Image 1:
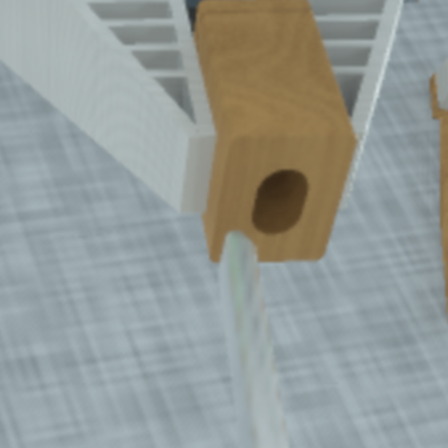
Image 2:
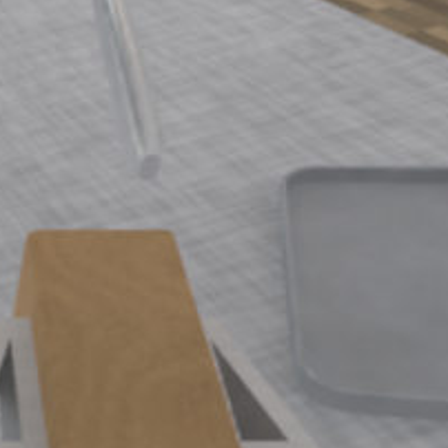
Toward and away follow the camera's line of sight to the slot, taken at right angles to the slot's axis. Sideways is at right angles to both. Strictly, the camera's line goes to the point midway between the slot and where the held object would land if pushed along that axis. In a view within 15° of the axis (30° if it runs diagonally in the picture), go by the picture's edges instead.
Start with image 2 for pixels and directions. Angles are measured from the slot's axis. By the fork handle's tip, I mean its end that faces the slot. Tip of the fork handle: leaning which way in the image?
Left
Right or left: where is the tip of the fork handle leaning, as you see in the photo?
left
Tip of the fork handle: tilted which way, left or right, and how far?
2° to the left
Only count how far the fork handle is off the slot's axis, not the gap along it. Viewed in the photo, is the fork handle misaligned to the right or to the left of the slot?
Right
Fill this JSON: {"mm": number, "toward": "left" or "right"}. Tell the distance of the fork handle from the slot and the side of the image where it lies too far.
{"mm": 12.6, "toward": "right"}
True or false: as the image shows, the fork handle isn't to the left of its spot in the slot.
True
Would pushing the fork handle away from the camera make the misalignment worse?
No
